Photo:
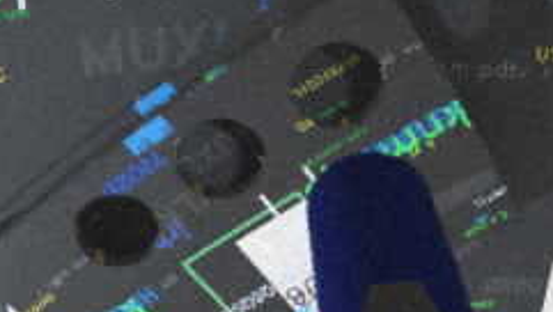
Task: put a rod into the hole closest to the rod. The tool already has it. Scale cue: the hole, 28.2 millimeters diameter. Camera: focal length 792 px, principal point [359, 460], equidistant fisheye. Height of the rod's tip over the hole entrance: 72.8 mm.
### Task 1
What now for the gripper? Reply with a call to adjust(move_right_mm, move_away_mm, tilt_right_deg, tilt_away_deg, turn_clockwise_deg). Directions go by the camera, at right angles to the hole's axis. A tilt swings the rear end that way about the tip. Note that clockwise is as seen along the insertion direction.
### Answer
adjust(-0.1, -0.1, 0, 0, 0)

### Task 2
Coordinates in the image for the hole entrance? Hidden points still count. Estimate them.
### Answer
[337, 86]

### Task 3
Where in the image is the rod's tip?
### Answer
[368, 207]

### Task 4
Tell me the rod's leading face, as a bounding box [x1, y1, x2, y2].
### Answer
[305, 151, 430, 258]

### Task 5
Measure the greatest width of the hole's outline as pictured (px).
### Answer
96

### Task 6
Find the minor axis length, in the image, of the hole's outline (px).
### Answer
86

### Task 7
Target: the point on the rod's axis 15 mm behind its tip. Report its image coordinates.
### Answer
[377, 243]

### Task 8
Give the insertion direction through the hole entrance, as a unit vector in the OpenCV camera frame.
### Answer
[-0.11, -0.74, 0.66]

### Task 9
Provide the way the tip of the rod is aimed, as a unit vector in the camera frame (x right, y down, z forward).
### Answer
[-0.11, -0.74, 0.66]

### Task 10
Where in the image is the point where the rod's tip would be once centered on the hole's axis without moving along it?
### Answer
[368, 206]

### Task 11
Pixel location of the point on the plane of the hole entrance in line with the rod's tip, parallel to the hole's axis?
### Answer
[338, 86]
